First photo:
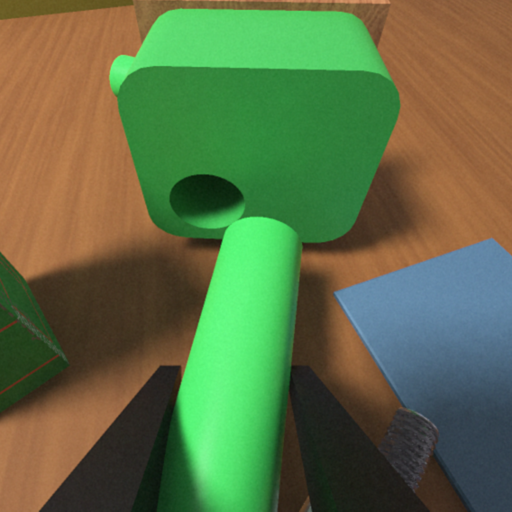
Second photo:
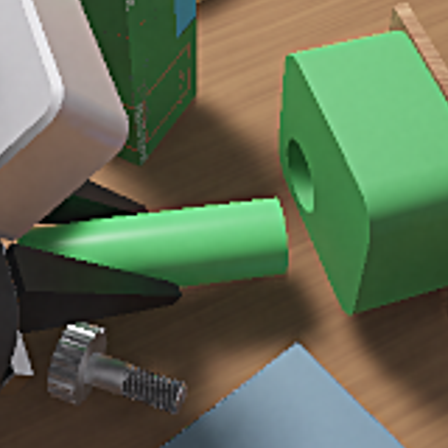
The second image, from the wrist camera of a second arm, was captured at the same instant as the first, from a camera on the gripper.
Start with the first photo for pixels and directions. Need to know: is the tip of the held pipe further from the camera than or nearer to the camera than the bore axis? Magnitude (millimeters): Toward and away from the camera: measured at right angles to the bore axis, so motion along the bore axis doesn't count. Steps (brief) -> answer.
The first photo: tip at (262, 244), bore at (207, 203)
The second photo: tip at (280, 235), bore at (300, 175)
Let g be the gap along the axis, d the offset away from the first photo's camera, and s the offset to the right in the first photo
s ≈ 17.5 mm
In the first photo it looks 9.3 mm out along the axis: 0.71 g + 0.69 d - 0.08 s = 9.3
In the second photo it looks 10.4 mm out along the axis: 0.97 g + 0.22 d - 0.14 s = 10.4
Solving: g = 12.7 mm, d = 2.4 mm
Final answer: further, 2.4 mm
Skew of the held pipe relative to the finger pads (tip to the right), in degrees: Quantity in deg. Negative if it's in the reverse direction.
11
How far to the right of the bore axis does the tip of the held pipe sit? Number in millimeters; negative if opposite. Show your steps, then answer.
Tip at (262, 244), bore at (207, 203)
Gap along the axis ≈ 12.6 mm
Pushed straight in, it lands at (262, 213)
Its miss has a component of 55.8 px to the right
Scale that way ≈ 3.18 px/mm
Offset = 55.8 / 3.18 = 17.5 mm
Final answer: 17.5
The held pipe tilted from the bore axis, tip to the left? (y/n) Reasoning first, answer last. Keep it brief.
Tip at (262, 244)
50 mm back along its center line: (226, 434)
If it were straight, that would be at (262, 440)
The difference has a component of 36.4 px to the left
At about 4.96 px/mm, that's 36.4 / 4.96 = 7.3 mm
Its back end leans asin(7.3 / 50) = 8° that way, so its tip points to the right
Final answer: no
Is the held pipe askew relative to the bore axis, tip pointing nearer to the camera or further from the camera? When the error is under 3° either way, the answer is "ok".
ok
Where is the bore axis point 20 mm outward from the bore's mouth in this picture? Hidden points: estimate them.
(199, 255)
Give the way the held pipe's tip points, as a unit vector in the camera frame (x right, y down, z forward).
[0.20, -0.76, 0.62]
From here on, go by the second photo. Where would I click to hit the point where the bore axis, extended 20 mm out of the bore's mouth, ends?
(239, 190)
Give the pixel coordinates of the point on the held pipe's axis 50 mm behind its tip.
(115, 256)
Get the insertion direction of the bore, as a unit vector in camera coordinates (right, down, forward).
[0.96, -0.24, 0.17]
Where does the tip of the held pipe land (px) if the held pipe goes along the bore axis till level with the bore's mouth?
(319, 225)
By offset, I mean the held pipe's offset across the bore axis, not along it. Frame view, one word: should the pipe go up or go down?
up
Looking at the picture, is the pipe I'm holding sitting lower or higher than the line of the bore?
lower
